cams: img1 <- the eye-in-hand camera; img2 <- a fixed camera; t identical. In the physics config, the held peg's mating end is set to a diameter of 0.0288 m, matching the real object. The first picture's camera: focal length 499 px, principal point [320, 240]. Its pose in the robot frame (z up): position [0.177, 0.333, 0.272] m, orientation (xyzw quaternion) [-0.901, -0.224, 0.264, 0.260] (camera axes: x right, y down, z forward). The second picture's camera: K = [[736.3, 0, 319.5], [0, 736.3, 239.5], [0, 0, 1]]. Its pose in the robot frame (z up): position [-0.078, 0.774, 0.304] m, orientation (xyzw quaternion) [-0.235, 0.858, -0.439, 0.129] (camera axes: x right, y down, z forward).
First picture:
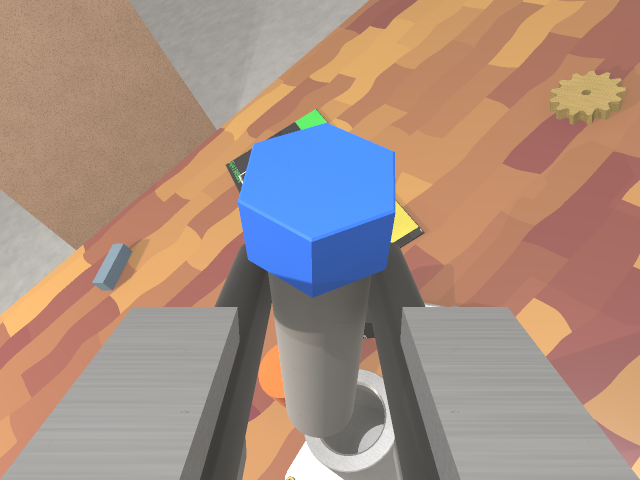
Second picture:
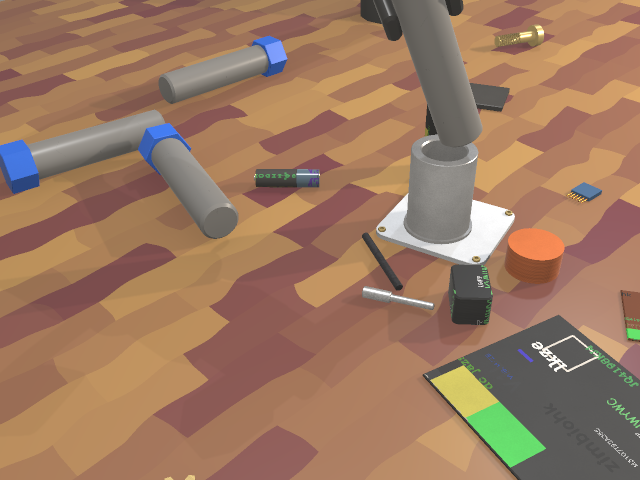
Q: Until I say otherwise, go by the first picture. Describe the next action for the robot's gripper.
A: Swing the held peg's rear end 21° to the left, pivoting on its tip. Move the held peg 9.9 mm to the right and 2.7 mm toward the bottom of the picture. Then guide it straight in.
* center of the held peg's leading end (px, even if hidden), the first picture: [320, 405]
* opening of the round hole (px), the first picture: [350, 417]
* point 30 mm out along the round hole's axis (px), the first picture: [326, 391]
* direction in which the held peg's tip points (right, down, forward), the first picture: [0.00, 0.64, 0.77]
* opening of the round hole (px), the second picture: [444, 149]
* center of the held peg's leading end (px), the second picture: [461, 135]
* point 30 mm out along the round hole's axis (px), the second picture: [448, 108]
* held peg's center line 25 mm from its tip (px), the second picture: [451, 104]
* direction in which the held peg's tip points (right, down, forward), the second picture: [0.37, 0.73, 0.58]
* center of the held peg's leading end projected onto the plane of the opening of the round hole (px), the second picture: [460, 150]
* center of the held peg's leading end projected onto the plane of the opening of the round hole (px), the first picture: [329, 413]
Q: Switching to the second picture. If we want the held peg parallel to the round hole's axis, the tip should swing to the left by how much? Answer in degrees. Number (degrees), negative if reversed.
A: 20
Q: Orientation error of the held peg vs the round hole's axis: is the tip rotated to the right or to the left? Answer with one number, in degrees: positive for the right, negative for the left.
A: 20
